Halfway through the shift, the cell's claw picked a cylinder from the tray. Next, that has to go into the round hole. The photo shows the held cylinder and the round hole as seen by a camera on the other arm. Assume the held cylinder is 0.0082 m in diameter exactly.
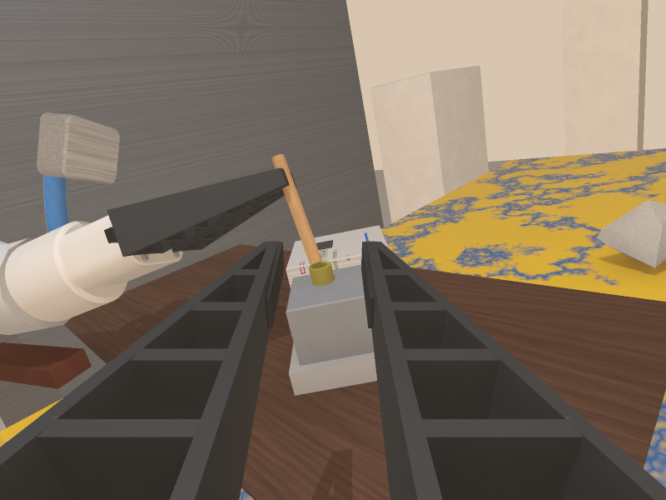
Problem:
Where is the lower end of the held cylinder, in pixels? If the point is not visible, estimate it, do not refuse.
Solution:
[316, 262]

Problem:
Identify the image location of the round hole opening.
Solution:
[319, 265]

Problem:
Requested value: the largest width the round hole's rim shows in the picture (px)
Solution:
14 px

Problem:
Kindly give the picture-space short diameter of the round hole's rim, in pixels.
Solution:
5 px

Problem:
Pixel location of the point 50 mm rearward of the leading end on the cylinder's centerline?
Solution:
[289, 188]

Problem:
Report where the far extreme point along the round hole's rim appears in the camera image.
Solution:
[319, 263]

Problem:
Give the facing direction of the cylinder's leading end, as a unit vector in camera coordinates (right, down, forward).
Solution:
[0.34, 0.94, -0.03]

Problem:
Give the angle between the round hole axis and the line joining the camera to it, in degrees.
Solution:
71°

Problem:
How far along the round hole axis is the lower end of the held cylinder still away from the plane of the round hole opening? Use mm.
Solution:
2.6 mm

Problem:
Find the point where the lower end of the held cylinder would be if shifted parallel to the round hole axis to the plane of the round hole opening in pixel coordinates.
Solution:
[317, 266]

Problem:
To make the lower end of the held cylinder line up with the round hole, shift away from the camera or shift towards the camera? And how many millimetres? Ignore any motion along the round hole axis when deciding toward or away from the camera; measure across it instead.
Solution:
Away, 0.7 mm

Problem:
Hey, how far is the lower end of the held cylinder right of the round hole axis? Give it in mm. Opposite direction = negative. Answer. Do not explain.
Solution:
-1.8

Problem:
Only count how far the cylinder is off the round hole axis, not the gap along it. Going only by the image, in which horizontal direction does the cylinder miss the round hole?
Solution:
Leftward

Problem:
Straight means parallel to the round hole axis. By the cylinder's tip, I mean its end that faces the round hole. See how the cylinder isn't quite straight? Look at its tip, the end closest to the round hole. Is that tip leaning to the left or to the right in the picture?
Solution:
Right

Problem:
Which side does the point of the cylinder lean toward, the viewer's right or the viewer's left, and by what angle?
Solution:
The viewer's right, 7°

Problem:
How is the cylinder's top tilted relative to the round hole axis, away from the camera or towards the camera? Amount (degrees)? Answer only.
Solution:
Away, 20°

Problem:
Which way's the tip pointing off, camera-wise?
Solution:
Toward the camera.
